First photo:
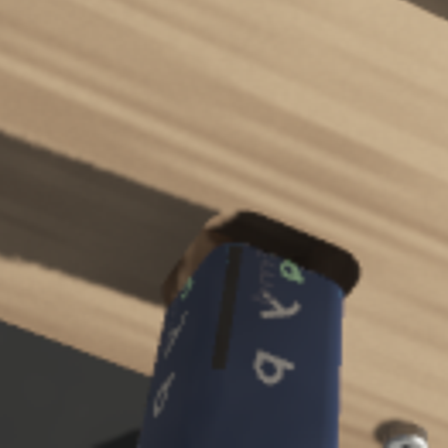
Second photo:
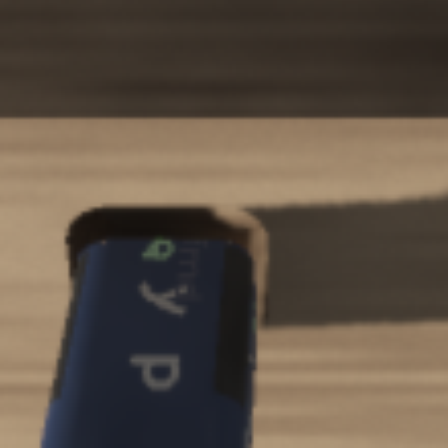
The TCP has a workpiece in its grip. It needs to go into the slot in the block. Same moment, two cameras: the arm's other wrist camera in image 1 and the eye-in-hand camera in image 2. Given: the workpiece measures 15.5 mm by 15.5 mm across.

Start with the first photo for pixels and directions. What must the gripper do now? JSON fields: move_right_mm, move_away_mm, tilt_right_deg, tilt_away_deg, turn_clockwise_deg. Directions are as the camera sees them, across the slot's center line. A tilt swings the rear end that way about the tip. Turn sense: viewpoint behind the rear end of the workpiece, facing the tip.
{"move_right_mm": 0.4, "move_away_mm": -0.2, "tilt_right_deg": 0, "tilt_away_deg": 0, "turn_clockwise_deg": 0}
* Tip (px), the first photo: (254, 301)
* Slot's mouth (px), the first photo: (260, 283)
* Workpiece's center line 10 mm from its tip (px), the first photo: (241, 407)
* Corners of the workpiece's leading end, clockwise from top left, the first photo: (225, 235), (345, 284), (281, 362), (164, 317)
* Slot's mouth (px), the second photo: (169, 276)
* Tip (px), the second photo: (169, 293)
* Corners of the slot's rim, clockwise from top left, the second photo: (61, 205), (266, 205), (270, 342), (77, 342)
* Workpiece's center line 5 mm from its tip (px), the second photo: (162, 354)
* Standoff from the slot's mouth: 1.8 mm
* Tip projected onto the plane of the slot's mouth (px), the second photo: (172, 273)
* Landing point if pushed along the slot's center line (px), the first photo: (256, 284)
